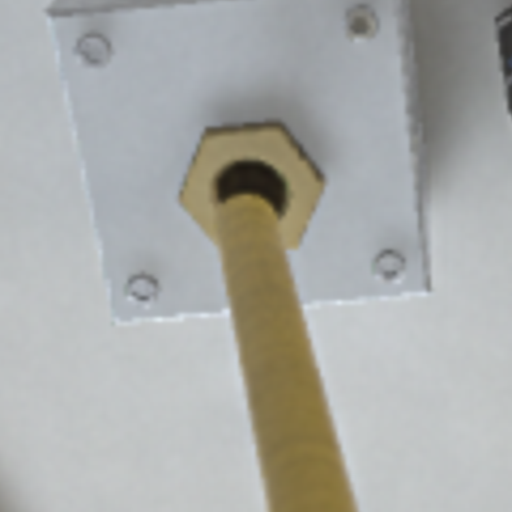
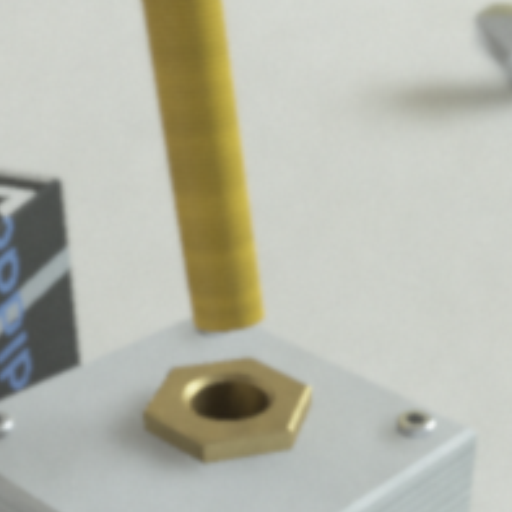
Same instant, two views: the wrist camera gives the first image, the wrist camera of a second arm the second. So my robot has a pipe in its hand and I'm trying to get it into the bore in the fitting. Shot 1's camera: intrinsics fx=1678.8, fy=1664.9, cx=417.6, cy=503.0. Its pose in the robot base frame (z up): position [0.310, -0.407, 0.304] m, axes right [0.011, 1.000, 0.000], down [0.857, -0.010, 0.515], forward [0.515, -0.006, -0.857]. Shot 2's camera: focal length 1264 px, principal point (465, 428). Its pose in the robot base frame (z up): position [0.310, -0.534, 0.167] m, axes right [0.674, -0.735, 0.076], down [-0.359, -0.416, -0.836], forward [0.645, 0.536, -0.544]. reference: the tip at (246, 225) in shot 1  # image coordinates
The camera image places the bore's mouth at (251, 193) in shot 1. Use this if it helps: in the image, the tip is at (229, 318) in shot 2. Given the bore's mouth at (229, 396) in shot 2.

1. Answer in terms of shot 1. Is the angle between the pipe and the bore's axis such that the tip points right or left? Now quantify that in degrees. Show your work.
Tip at (246, 225)
50 mm back along its center line: (285, 393)
If it were straight, that would be at (204, 400)
The difference has a component of 77.0 px right
At about 9.55 px/mm, that's 77.0 / 9.55 = 8.1 mm
Its rear end leans asin(8.1 / 50) = 9° that way, so its tip points left
So: left, 9°

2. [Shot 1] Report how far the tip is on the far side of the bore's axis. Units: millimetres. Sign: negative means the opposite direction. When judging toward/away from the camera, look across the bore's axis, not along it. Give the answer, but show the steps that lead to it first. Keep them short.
Shot 1: tip at (246, 225), bore at (251, 193)
Shot 2: tip at (229, 318), bore at (229, 396)
Let g be the gap along the axis, d the offset away from shot 1's camera, and s the offset to the right in shot 1
s ≈ 0.3 mm
In shot 1 it looks 4.1 mm out along the axis: 0.36 g + 0.93 d = 4.1
In shot 2 it looks 9.0 mm out along the axis: 0.85 g + 0.19 d + 0.49 s = 9.0
Solving: g = 10.3 mm, d = 0.4 mm
So: 0.4

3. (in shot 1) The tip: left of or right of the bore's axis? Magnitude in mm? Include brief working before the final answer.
Tip at (246, 225), bore at (251, 193)
Gap along the axis ≈ 10.3 mm
Pushed straight in, it lands at (252, 197)
Its miss has a component of 2.5 px right
Scale that way ≈ 7.43 px/mm
Offset = 2.5 / 7.43 = 0.3 mm
So: right, 0.3 mm

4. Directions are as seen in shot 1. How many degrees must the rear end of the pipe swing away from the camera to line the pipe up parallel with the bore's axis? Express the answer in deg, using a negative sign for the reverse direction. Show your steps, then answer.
Tip at (246, 225)
50 mm back along its center line: (285, 393)
If it were straight, that would be at (204, 400)
The difference has a component of 22.4 px closer to the camera
At about 8.33 px/mm, that's 22.4 / 8.33 = 2.7 mm
Its rear end leans asin(2.7 / 50) = 3° that way, so its tip points farther from the camera
So: 3
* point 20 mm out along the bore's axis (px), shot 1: (237, 249)
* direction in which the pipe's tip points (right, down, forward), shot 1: [-0.17, -0.50, 0.85]
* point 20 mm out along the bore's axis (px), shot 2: (224, 243)
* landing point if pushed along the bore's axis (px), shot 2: (231, 394)
